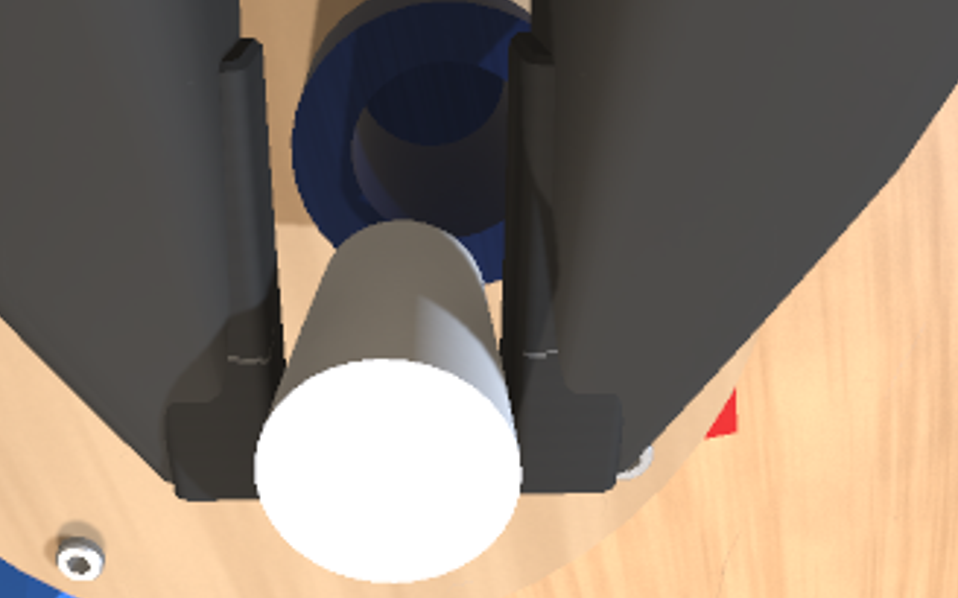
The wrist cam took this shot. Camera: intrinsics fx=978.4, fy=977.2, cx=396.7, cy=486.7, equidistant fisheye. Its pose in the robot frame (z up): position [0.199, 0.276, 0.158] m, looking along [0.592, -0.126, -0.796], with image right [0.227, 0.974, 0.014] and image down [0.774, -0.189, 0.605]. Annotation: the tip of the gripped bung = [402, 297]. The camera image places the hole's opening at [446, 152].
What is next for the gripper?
Swing the gripped bung's rear end 3° to the right and 4° further from the camera, pivoting on its tip. Move the gripped bung 5.0 mm to the right and 10.6 mm nearer to the camera. Then guide it straight in.

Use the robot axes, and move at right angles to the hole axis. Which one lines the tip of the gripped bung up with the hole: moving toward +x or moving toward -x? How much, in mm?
-x, 9.9 mm

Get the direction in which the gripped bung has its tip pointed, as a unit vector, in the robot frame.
[0.07, 0.04, -1.00]

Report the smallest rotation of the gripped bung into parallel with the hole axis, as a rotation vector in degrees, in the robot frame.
[-2, 4, 0]

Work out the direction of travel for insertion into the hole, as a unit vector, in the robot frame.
[0.00, 0.00, -1.00]
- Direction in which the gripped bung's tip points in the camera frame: [0.04, -0.56, 0.83]

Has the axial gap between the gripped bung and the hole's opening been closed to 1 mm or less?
No
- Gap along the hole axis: 5.4 mm
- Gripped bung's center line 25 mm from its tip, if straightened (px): [409, 475]
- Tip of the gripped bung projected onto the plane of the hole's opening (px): [401, 271]
